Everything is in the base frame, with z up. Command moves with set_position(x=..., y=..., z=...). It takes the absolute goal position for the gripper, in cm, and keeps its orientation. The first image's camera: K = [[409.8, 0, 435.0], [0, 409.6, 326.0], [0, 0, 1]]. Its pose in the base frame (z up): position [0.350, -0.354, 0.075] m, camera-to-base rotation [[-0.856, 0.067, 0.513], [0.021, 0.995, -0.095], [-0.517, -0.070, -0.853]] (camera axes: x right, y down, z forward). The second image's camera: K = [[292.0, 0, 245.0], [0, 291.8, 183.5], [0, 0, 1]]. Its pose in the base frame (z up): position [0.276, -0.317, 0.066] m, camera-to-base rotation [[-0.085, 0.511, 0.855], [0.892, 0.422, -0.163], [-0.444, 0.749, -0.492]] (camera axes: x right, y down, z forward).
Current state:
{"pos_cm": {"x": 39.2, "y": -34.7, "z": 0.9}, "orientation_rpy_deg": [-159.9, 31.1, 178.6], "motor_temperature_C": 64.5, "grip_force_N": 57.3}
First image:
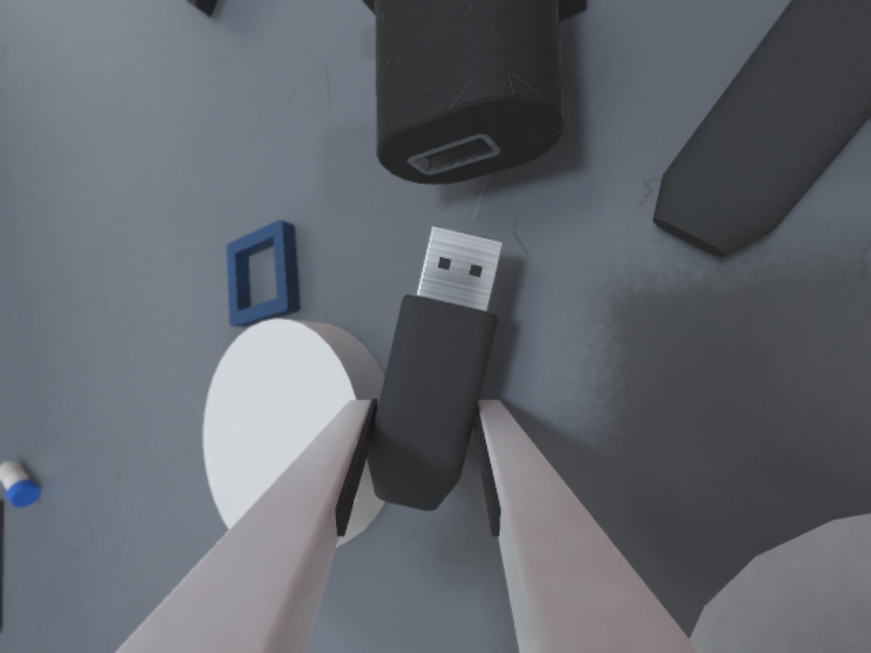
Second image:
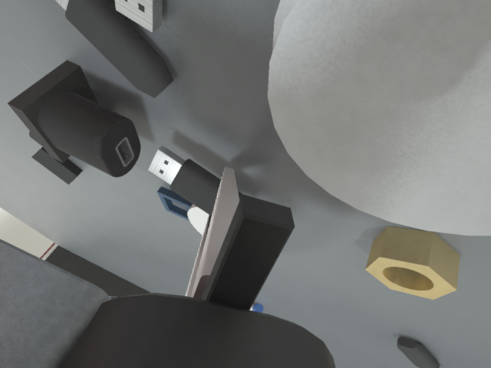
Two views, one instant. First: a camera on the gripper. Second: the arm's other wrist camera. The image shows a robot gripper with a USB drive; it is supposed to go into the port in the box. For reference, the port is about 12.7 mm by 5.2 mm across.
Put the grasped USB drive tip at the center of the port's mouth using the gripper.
set_position(x=39.2, y=-35.9, z=1.3)
